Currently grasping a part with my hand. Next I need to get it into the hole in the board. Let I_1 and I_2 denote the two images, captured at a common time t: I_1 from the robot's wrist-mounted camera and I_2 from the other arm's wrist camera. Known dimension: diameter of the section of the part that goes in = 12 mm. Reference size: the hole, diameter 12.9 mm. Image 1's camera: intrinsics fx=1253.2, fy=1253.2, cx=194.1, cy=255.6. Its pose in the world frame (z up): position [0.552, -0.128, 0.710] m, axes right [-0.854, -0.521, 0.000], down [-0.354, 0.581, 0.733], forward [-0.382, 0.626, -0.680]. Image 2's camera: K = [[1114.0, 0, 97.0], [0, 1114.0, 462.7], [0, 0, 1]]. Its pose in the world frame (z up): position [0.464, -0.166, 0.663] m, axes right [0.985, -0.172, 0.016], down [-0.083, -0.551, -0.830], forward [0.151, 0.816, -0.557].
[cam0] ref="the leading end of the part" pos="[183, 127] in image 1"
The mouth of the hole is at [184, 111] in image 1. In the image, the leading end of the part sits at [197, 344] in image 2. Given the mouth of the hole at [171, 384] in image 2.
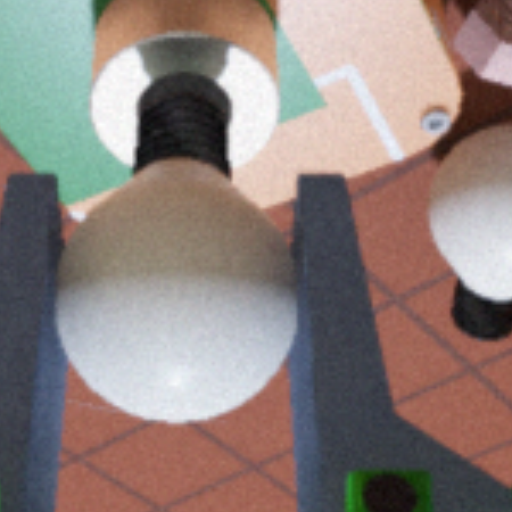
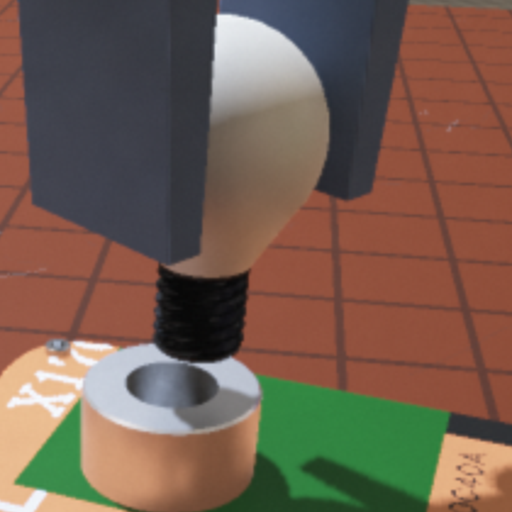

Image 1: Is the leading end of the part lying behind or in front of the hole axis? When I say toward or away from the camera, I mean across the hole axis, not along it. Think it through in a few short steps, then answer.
Image 1: leading end at [183, 127], hole at [184, 111]
Image 2: leading end at [197, 344], hole at [171, 384]
Let g be the gap along the axis, d the offset away from image 1's camera, and s the offset to the right in image 1
s ≈ -0.2 mm
In image 1 it looks 2.0 mm out along the axis: 0.65 g + 0.76 d = 2.0
In image 2 it looks 3.0 mm across the axis (right is positive): -0.71 d - 0.7 s = 3.0
Solving: g = 7.8 mm, d = -4.0 mm
=> in front

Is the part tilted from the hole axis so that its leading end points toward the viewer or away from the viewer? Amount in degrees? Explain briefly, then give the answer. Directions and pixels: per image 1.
Leading end at [183, 127]
30 mm back along its center line: [176, 316]
If it were straight, that would be at [181, 315]
The difference has a component of 0.7 px away from the viewer
At about 6.09 px/mm, that's 0.7 / 6.09 = 0.1 mm
Its rear end leans asin(0.1 / 30) = 0° that way
=> 0 degrees
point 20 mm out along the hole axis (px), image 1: [183, 222]
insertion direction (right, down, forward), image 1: [0.00, -0.73, 0.68]
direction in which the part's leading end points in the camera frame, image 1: [0.02, -0.74, 0.68]
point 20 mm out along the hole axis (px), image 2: [180, 247]
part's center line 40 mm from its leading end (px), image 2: [224, 22]
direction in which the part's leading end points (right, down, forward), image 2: [-0.03, 0.84, 0.54]
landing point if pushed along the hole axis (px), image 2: [193, 395]
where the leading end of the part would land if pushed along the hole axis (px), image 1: [183, 86]

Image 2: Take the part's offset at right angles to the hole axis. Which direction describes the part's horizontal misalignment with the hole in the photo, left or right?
Right

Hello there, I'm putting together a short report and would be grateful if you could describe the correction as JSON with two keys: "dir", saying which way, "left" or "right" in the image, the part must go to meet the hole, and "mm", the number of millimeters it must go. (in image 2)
{"dir": "left", "mm": 3.0}
